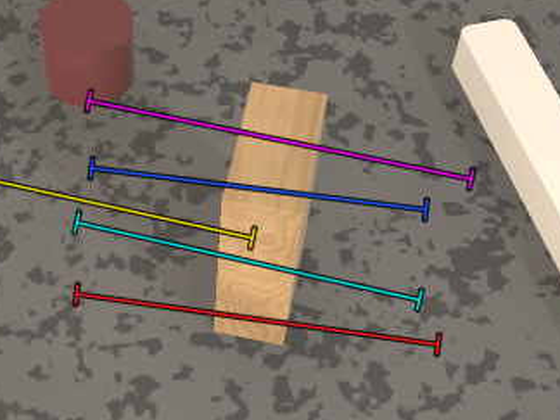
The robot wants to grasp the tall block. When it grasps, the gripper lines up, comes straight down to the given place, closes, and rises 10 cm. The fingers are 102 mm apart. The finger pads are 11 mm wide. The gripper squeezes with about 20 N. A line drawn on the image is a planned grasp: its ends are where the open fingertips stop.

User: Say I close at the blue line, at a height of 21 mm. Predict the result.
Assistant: It's held firmly, and lifts cleanly.
